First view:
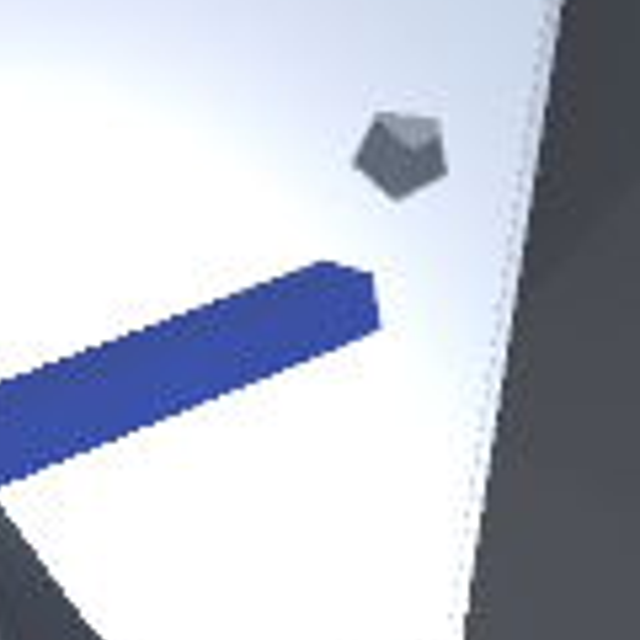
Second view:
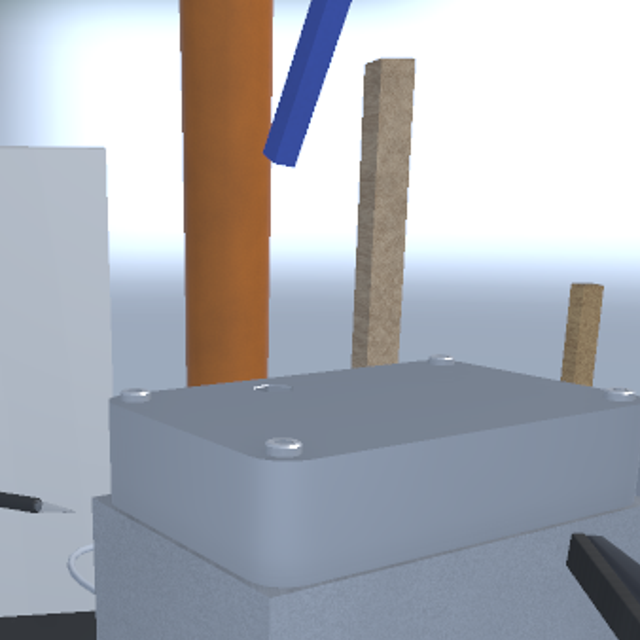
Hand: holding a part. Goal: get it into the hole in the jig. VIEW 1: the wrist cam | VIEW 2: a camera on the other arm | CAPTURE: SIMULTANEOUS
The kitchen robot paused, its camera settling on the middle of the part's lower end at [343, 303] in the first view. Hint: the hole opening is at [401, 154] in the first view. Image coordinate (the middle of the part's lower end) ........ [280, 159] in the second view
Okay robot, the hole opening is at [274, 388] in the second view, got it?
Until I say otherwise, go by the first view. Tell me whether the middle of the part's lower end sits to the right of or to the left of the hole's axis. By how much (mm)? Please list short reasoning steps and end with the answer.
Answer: Tip at [343, 303], hole at [401, 154]
Gap along the axis ≈ 43.1 mm
Pushed straight in, it lands at [396, 154]
Its miss has a component of 5.0 px to the left
Scale that way ≈ 11.81 px/mm
Offset = 5.0 / 11.81 = 0.4 mm
Final answer: 0.4 mm left
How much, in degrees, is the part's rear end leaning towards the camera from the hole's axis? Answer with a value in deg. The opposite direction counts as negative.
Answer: -7
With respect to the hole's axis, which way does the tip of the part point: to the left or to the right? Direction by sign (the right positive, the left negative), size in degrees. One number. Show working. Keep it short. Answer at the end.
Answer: Tip at [343, 303]
30 mm back along its center line: [79, 408]
If it were straight, that would be at [292, 448]
The difference has a component of 217.6 px to the left
At about 16.0 px/mm, that's 217.6 / 16.0 = 13.6 mm
Its rear end leans asin(13.6 / 30) = 27° that way, so its tip points to the right
Final answer: 27
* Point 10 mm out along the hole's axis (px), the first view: [391, 184]
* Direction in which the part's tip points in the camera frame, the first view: [0.73, -0.26, 0.63]
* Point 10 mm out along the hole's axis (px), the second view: [275, 337]
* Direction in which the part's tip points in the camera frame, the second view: [-0.27, 0.72, 0.63]
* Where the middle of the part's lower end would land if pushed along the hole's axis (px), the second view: [275, 388]
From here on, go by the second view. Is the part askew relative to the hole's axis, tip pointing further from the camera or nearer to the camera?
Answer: Further
